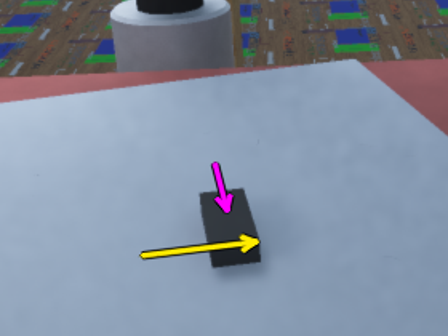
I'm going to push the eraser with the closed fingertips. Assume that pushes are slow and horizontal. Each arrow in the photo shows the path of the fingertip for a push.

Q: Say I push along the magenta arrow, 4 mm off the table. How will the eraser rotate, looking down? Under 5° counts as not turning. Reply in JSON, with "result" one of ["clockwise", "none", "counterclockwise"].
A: {"result": "none"}
